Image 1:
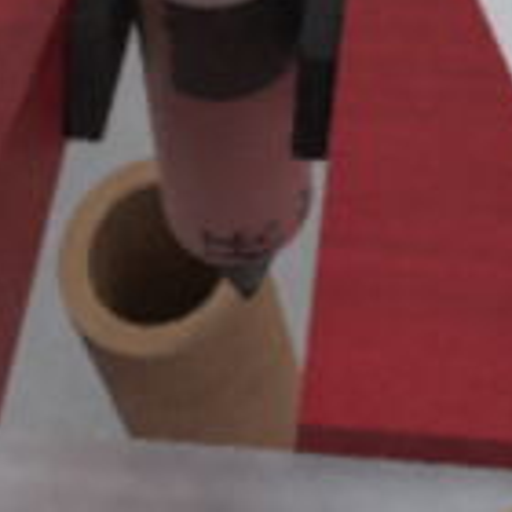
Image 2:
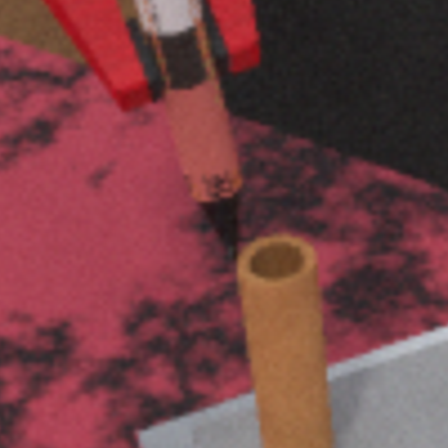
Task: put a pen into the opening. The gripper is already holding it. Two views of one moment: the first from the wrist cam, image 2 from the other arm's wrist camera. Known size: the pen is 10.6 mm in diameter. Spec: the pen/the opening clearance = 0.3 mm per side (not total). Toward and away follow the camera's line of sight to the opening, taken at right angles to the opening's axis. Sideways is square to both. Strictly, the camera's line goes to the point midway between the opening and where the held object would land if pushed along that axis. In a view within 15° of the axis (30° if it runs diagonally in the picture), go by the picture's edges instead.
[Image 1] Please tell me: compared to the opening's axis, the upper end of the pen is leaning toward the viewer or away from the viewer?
Toward
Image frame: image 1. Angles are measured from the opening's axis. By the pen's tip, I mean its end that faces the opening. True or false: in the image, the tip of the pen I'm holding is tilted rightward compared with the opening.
False
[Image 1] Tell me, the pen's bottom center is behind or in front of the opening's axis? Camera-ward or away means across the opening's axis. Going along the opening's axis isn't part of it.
In front
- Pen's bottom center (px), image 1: (247, 292)
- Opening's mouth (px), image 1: (157, 251)
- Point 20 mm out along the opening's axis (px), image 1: (112, 136)
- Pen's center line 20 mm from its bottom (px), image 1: (237, 185)
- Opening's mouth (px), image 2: (276, 260)
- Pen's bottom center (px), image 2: (235, 260)
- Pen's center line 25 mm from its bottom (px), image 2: (208, 159)
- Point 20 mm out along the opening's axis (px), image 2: (267, 178)
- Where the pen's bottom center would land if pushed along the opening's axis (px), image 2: (235, 261)
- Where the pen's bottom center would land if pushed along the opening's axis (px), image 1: (248, 293)
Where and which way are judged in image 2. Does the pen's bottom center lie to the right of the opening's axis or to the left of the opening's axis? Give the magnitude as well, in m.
0.0080 m left
